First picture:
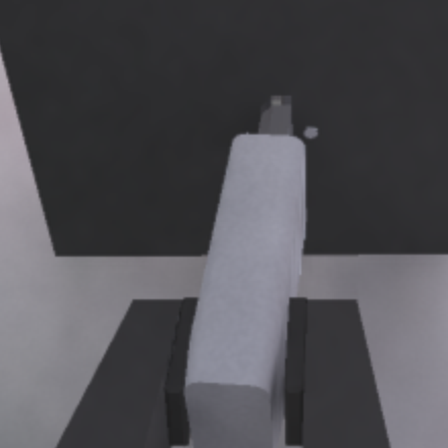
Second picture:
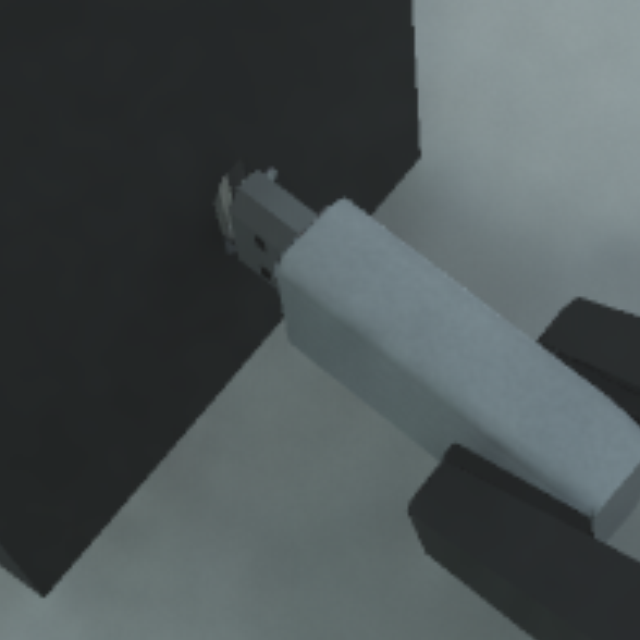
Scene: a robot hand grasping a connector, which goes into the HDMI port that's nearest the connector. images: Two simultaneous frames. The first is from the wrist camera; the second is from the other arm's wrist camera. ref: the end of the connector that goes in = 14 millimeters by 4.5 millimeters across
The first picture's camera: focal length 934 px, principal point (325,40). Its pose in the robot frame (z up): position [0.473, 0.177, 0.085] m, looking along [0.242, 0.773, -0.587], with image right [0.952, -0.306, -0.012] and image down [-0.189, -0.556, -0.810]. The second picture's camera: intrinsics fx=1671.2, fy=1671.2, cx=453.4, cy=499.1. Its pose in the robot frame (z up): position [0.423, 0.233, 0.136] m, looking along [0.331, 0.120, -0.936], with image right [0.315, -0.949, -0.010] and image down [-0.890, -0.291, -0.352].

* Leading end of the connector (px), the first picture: (277,138)
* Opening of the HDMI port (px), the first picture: (277,131)
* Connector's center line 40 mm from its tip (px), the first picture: (240,367)
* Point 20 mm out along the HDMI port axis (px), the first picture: (271,228)
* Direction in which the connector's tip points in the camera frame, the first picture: [0.07, -0.60, 0.80]
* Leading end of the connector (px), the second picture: (247,219)
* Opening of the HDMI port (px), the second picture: (235,212)
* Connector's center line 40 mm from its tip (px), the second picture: (555,458)
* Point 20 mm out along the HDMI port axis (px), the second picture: (393,316)
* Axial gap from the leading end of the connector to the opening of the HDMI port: 1.4 mm
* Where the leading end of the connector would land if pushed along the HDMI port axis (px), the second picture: (236,212)
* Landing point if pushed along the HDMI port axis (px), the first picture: (278,131)
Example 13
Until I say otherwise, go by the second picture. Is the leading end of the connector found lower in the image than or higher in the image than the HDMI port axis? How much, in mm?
Higher, 0.1 mm
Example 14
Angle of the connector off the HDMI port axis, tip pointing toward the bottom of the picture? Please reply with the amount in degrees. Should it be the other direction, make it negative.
-4
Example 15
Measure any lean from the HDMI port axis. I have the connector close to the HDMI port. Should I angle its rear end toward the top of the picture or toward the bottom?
Top
